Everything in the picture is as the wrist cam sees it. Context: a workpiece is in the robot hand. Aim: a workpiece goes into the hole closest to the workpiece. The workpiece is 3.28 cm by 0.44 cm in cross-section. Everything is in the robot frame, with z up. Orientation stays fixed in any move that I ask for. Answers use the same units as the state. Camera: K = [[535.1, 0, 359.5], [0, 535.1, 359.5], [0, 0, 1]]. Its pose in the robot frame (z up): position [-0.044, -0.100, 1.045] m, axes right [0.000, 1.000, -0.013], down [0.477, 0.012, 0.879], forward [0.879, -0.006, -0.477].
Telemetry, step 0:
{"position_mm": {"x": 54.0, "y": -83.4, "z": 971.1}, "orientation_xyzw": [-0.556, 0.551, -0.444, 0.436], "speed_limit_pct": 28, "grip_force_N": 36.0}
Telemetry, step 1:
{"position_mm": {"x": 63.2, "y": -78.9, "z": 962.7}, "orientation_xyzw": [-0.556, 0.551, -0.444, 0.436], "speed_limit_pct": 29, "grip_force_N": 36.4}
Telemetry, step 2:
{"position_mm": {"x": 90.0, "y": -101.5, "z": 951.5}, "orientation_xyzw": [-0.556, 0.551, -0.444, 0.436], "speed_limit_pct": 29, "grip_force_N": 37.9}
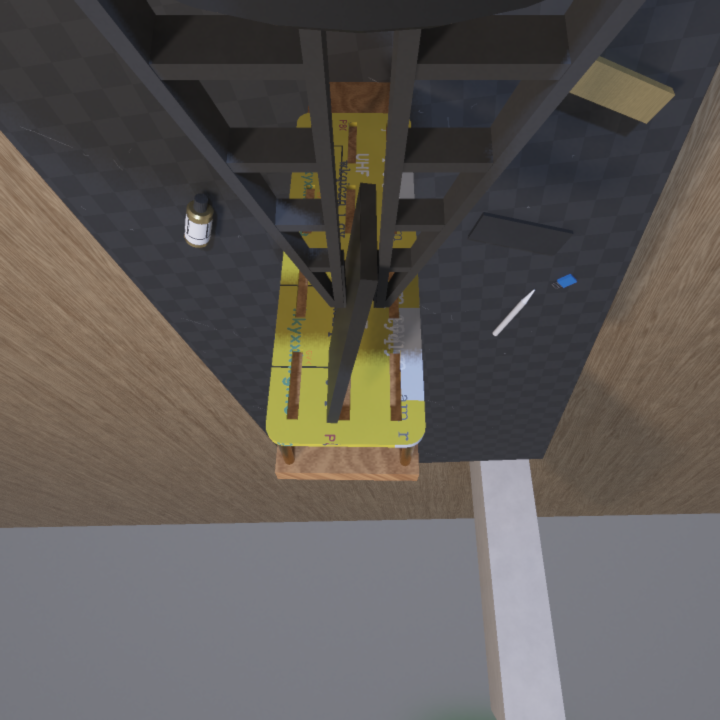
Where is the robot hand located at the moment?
{"x": 90.0, "y": -101.5, "z": 951.5}
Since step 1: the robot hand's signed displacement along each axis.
{"x": 26.8, "y": -22.6, "z": -11.2}
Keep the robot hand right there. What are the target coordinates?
{"x": 90.0, "y": -101.5, "z": 951.5}
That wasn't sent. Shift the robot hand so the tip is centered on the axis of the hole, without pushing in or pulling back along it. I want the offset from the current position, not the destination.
{"x": 0.0, "y": 4.8, "z": -4.0}
